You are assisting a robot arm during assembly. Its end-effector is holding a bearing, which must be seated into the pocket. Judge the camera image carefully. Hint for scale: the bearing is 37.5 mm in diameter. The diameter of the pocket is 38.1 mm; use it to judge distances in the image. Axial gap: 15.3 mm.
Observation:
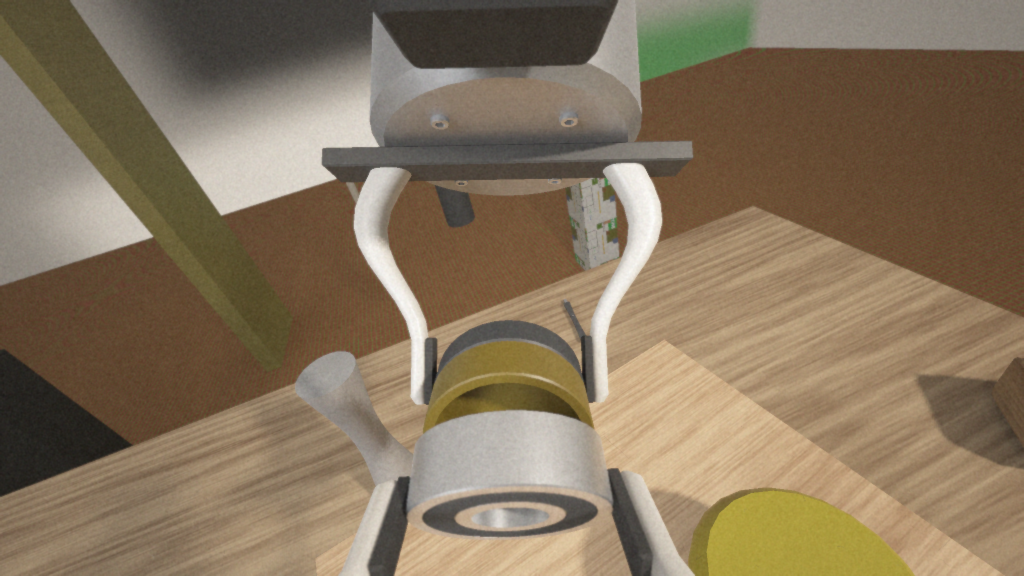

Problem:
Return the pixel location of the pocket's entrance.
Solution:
(508, 441)
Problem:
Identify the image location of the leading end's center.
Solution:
(508, 452)
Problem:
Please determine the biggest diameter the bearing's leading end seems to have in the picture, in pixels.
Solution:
187 px
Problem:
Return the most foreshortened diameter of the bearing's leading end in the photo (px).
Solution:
71 px
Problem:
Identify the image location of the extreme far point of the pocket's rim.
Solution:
(508, 490)
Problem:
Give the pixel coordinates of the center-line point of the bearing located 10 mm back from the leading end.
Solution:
(510, 507)
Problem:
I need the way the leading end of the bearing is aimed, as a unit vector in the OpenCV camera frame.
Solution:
[-0.04, -0.73, 0.68]
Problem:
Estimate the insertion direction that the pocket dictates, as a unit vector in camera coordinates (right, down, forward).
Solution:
[0.00, -0.46, 0.89]
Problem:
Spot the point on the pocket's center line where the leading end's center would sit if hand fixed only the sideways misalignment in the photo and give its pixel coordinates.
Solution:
(507, 497)
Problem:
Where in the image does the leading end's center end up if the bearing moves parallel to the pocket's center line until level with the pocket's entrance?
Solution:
(509, 399)
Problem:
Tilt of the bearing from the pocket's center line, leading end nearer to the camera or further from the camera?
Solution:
nearer
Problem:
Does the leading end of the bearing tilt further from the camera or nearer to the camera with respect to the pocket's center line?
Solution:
nearer
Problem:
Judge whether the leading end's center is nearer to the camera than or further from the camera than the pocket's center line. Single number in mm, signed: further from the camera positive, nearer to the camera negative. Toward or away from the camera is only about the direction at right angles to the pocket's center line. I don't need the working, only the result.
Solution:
-14.0
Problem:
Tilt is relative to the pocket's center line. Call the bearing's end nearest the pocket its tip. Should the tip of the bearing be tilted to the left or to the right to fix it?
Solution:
The tip should be tilted to the right.
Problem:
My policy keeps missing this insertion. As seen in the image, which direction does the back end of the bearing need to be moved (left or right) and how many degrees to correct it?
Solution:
Left, 3 degrees
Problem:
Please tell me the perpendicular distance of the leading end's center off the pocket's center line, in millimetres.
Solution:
14.0 mm
